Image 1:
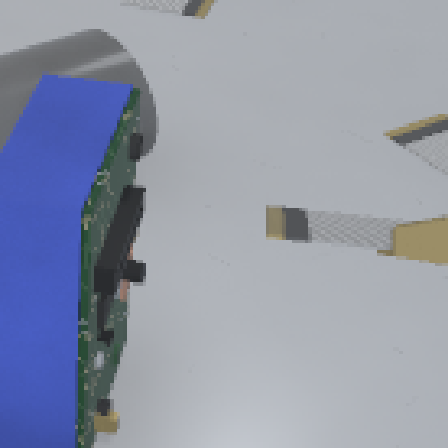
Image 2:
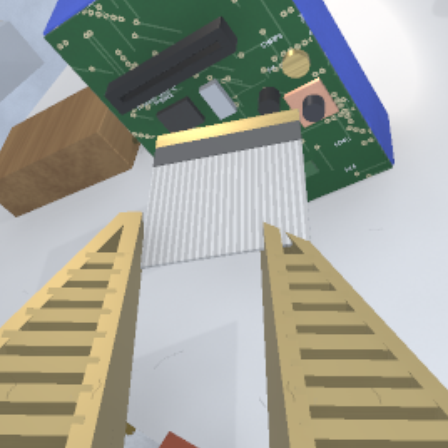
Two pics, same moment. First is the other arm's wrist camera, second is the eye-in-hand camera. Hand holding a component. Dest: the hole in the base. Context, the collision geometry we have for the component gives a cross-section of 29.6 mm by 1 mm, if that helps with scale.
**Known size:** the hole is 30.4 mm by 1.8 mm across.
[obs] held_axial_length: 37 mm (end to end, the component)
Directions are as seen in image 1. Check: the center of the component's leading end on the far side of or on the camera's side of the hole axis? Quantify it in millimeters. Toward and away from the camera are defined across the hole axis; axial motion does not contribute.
far side, 16.6 mm
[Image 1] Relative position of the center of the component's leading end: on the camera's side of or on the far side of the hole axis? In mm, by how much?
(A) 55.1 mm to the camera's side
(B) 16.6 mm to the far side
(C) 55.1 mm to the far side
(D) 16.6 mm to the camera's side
B
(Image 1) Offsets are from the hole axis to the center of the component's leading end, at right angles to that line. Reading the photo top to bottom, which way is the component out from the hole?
Toward the top
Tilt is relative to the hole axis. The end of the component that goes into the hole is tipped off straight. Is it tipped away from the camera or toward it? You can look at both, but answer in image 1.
toward
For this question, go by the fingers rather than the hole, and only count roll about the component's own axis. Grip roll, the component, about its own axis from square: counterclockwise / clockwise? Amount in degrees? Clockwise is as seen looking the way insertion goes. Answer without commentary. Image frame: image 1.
counterclockwise, 15 degrees
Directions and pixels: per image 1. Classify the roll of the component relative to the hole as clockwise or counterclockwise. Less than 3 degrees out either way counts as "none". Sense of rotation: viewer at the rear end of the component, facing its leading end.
clockwise
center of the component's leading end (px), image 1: x=267, y=220
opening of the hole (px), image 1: x=130, y=239
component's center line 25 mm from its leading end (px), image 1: x=370, y=231
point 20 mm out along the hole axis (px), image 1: x=215, y=252
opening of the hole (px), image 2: x=167, y=74
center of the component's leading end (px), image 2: x=226, y=124
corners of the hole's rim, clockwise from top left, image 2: x=118, y=98, x=216, y=41, x=221, y=47, x=123, y=103
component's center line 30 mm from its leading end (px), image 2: x=223, y=226
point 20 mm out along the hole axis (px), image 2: x=156, y=125
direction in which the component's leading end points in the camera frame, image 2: [0.04, -0.75, 0.66]
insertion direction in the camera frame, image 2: [0.09, -0.77, 0.63]
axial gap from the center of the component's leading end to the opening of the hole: 30.3 mm
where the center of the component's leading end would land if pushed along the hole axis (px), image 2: x=236, y=43
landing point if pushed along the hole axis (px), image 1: x=145, y=203
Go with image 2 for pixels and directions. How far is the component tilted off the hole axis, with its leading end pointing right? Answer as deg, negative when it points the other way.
-3
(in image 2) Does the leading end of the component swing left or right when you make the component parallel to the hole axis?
right
